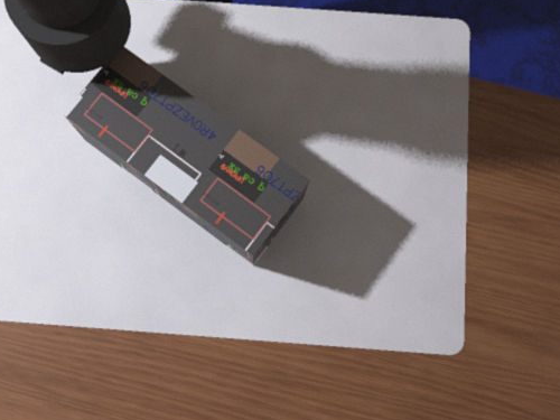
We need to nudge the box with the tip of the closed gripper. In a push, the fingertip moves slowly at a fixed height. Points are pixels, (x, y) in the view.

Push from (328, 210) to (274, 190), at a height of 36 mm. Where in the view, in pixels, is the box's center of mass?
(189, 159)

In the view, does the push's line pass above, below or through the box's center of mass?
Through it

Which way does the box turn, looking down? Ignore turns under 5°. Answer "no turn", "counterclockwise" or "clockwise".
no turn
